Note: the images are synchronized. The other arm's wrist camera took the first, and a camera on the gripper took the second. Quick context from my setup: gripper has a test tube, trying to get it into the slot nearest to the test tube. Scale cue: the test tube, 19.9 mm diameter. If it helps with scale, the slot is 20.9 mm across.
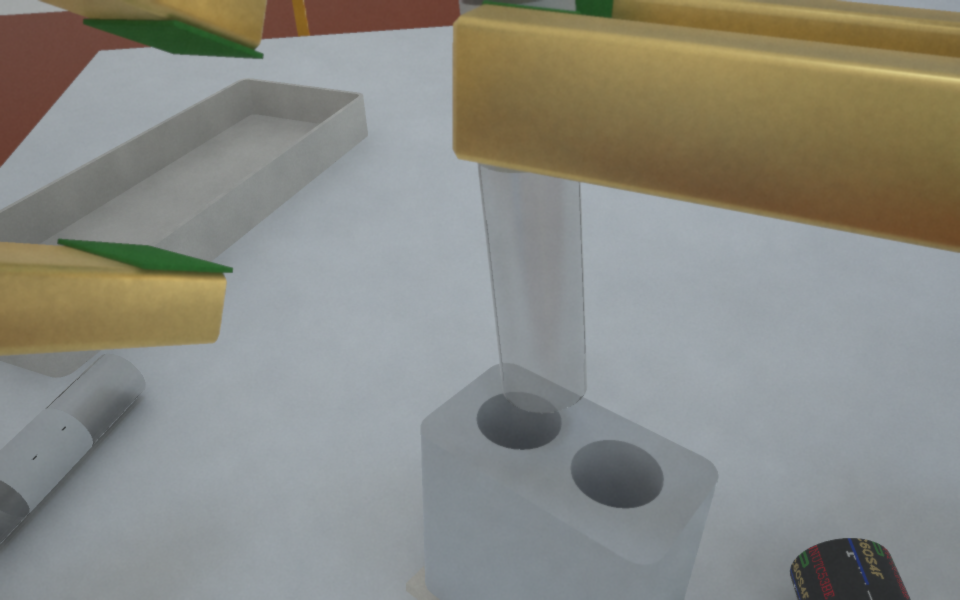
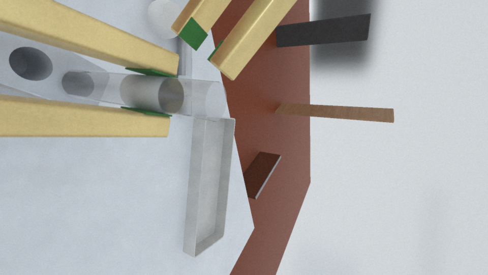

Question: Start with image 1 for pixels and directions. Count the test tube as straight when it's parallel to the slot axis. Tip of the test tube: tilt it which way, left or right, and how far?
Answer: 7° to the left
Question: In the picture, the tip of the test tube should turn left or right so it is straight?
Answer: left
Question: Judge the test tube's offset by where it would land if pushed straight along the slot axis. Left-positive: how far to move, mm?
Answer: 5.5 mm
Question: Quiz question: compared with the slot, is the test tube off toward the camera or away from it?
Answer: Toward it
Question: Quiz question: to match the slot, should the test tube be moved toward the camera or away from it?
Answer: Away from it
